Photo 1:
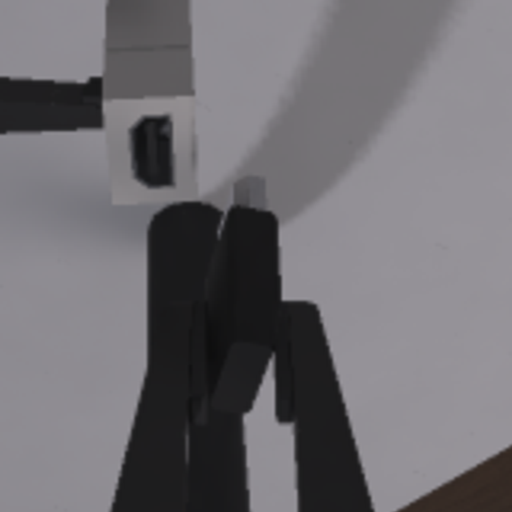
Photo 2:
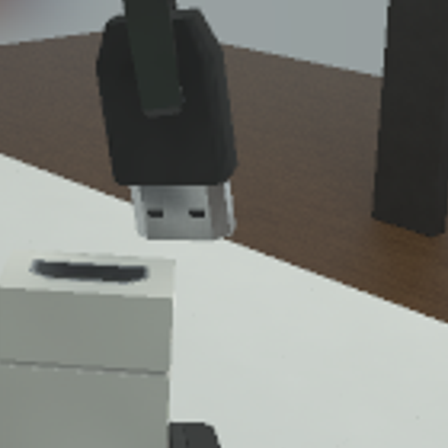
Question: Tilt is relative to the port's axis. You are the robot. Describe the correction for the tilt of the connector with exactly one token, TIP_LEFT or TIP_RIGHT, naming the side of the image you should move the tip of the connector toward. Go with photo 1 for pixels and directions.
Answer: TIP_LEFT
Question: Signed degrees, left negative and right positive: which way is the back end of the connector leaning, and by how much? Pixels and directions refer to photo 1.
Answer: -3°
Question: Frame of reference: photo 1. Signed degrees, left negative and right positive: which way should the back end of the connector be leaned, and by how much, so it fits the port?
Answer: +3°
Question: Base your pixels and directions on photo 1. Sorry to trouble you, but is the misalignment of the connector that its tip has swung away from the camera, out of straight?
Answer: Yes
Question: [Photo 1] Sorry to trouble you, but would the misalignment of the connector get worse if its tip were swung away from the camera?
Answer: Yes
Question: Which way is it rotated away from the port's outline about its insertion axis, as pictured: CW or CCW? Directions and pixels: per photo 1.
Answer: CW
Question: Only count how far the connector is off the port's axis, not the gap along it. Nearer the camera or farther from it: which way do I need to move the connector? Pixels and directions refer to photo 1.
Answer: Nearer the camera.
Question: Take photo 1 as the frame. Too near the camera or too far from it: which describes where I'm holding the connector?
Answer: Too far from it.
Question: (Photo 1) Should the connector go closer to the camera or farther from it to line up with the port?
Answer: Closer
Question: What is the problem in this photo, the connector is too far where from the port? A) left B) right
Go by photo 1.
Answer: B
